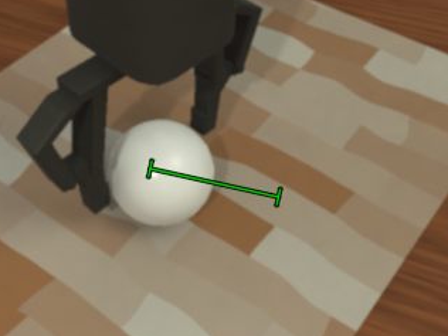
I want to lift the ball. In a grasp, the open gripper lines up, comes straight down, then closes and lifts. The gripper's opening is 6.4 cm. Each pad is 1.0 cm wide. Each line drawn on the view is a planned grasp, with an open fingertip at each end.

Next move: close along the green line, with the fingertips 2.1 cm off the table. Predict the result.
A finger hits the ball on the way in.
